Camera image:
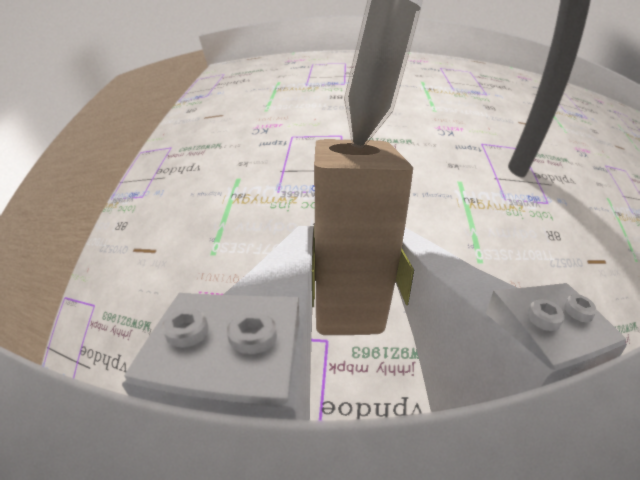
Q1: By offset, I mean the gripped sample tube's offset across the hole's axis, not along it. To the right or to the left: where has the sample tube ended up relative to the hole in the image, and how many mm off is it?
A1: To the right, 0.9 mm

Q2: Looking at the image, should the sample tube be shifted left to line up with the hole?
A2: Yes

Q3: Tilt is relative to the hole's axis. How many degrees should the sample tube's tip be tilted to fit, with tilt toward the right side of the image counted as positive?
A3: 12°

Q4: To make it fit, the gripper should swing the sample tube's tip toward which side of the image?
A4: Right

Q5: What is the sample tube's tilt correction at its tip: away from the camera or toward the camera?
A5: The tip needs 2° toward the camera.

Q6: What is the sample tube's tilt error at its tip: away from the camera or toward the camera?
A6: The tip is off by 2° away from the camera.
